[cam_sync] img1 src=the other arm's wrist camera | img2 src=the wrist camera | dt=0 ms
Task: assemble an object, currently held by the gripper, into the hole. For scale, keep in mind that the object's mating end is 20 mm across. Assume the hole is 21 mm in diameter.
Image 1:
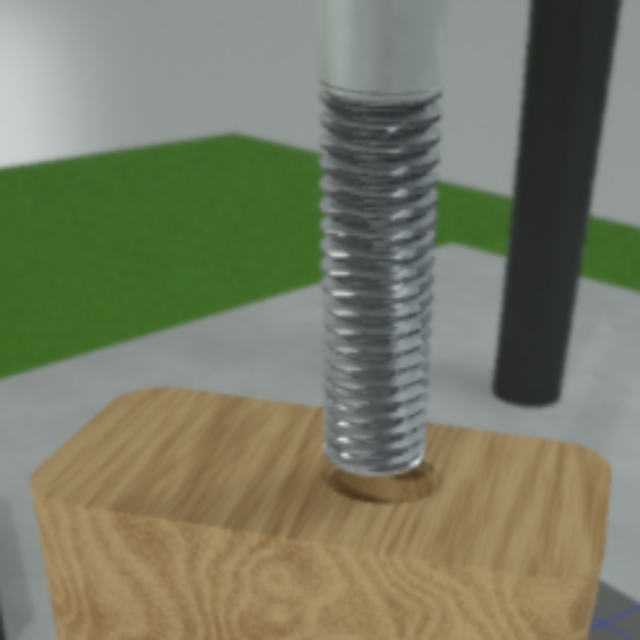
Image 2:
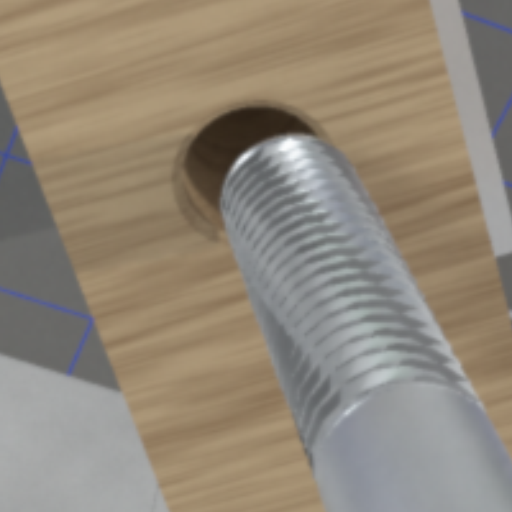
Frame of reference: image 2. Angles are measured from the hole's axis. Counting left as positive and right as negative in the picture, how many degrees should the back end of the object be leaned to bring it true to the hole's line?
4.9°
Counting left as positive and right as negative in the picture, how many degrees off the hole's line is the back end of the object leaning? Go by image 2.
-4.9°
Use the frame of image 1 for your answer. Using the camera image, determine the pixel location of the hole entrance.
(381, 476)
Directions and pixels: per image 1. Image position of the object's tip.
(374, 453)
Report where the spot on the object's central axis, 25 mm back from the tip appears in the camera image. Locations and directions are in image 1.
(376, 328)
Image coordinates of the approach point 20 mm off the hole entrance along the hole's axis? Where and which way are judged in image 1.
(387, 379)
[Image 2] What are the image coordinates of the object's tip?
(288, 195)
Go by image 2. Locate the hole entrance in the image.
(255, 177)
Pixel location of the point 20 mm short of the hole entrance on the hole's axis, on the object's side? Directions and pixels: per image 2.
(269, 243)
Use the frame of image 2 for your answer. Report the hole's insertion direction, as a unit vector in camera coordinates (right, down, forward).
[-0.01, -0.46, 0.89]
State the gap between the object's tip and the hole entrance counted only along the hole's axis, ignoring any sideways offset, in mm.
6.4
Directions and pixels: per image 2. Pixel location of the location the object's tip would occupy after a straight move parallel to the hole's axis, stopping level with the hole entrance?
(283, 175)
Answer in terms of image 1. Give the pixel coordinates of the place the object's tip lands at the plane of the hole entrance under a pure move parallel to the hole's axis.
(372, 483)
